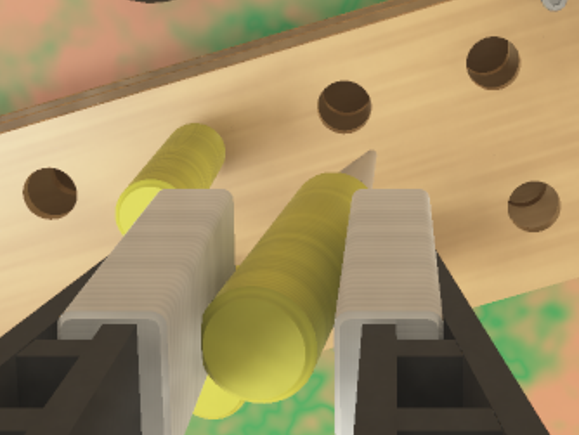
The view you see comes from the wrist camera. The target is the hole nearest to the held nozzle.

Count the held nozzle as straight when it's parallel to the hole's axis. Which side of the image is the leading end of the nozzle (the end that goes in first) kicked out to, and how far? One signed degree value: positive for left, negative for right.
-9°

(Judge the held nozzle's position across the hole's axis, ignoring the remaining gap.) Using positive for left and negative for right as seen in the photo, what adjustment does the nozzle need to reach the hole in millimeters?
+5.9 mm

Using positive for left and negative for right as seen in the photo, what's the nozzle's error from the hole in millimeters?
-5.9 mm

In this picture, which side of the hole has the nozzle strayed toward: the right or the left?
It has strayed toward the right.
